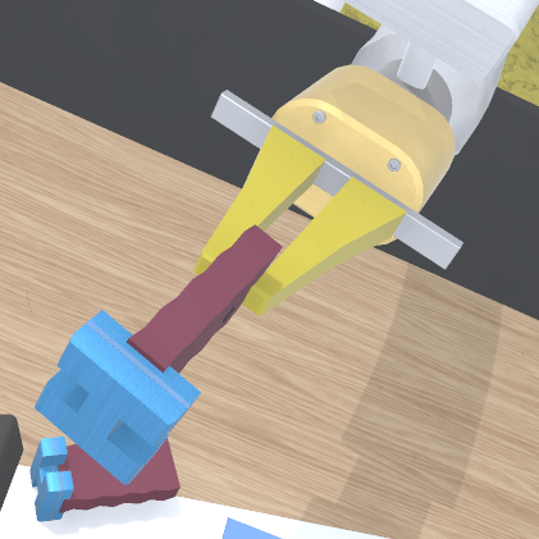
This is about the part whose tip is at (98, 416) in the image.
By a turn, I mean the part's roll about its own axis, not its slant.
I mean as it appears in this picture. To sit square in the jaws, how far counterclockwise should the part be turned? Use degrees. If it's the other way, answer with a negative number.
6
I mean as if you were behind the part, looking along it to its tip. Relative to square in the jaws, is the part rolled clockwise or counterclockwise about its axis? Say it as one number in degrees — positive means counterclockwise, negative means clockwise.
6
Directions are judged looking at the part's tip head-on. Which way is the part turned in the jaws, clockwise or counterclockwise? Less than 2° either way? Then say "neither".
Clockwise
